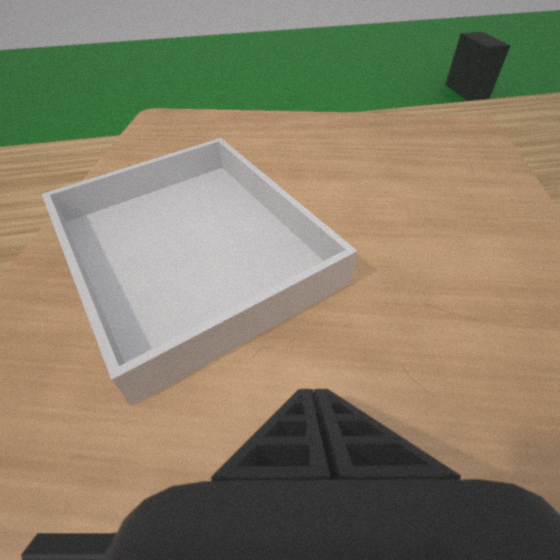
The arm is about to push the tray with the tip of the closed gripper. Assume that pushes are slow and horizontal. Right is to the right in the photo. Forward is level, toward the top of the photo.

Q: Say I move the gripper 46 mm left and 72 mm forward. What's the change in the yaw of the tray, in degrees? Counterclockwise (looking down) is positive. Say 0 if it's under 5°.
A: 0

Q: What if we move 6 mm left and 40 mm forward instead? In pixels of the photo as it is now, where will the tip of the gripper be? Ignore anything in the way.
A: [294, 320]

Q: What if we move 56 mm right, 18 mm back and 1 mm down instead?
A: [478, 454]

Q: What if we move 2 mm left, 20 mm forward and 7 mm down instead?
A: [304, 367]

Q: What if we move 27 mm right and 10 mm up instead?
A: [388, 393]

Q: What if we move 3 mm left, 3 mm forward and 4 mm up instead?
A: [306, 393]

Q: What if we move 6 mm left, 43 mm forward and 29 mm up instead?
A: [296, 270]

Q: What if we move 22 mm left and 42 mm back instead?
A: [247, 543]
